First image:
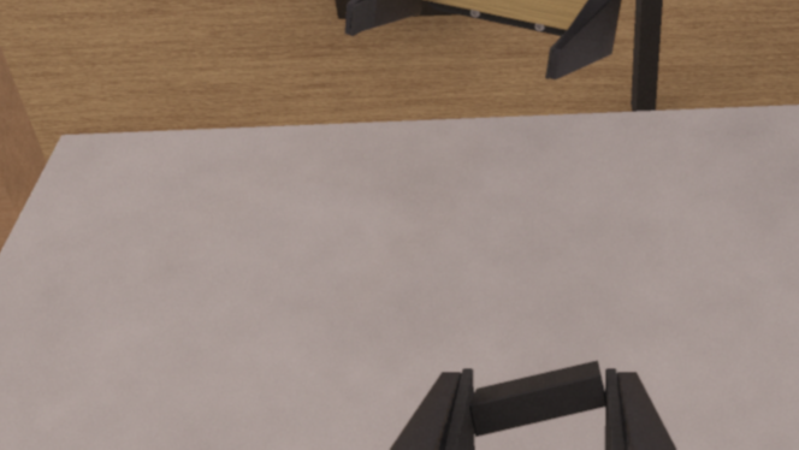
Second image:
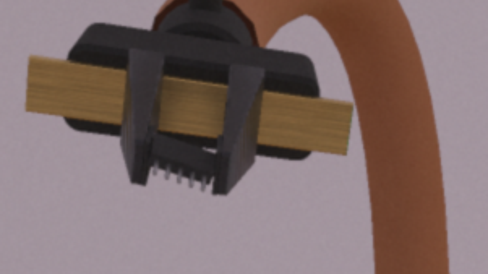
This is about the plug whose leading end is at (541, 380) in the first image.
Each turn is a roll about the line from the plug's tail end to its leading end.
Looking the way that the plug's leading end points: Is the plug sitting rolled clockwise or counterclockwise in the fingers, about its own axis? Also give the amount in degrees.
Counterclockwise, 12.9°
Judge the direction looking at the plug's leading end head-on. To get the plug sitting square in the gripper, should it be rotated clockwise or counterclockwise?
Counterclockwise
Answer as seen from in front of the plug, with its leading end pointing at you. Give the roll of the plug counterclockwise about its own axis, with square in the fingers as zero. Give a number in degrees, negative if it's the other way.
-12.9
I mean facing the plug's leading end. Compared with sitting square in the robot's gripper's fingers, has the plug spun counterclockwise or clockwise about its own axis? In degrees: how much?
Clockwise, 12.9°
